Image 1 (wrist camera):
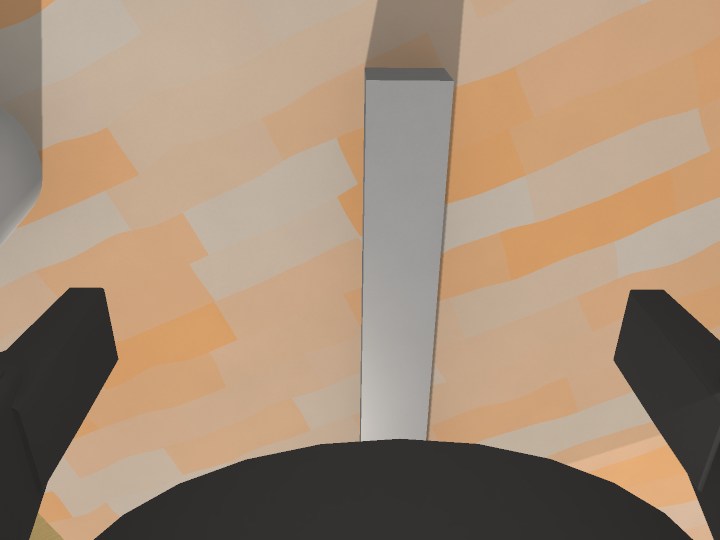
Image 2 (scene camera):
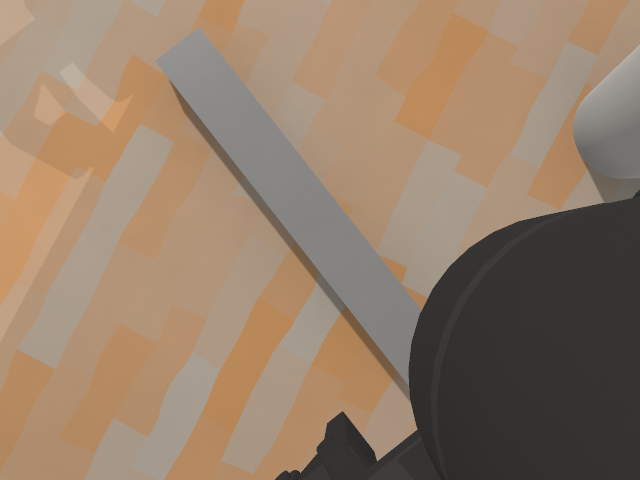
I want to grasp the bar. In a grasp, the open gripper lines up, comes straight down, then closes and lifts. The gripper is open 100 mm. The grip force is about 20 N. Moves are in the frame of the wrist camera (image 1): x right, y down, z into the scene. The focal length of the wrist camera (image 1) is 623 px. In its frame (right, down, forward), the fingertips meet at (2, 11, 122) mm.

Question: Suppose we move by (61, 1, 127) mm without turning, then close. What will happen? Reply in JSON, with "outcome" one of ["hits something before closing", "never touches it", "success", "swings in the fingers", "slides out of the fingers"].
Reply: {"outcome": "hits something before closing"}

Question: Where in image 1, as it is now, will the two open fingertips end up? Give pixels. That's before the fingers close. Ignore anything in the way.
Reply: (392, 298) and (641, 299)
